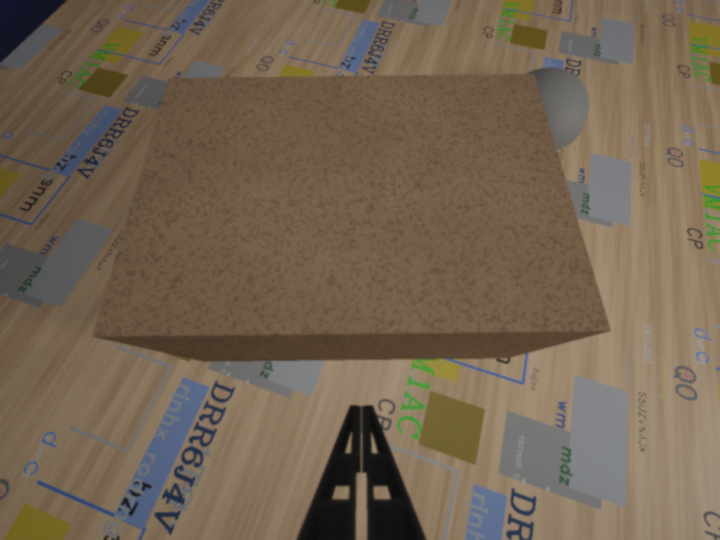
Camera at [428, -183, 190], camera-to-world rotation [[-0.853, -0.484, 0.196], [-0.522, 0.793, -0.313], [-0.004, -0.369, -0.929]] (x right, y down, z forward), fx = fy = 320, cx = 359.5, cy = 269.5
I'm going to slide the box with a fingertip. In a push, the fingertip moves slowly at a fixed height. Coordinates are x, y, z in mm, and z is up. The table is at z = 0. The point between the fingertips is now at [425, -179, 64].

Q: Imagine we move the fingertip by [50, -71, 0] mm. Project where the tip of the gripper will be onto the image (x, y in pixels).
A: [348, 207]

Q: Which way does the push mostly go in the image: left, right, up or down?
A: up

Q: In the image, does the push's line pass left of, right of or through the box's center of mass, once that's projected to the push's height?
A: Through it

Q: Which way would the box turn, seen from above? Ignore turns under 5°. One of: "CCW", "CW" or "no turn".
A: no turn

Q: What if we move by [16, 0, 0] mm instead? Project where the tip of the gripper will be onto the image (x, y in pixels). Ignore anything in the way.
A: [324, 387]

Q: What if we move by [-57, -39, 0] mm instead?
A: [550, 401]

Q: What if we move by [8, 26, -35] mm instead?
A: [315, 455]

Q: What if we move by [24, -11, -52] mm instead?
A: [333, 364]

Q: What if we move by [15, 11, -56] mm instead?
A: [325, 409]

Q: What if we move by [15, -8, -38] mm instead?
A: [343, 377]

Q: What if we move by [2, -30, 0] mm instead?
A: [396, 336]

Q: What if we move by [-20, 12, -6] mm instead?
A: [392, 475]
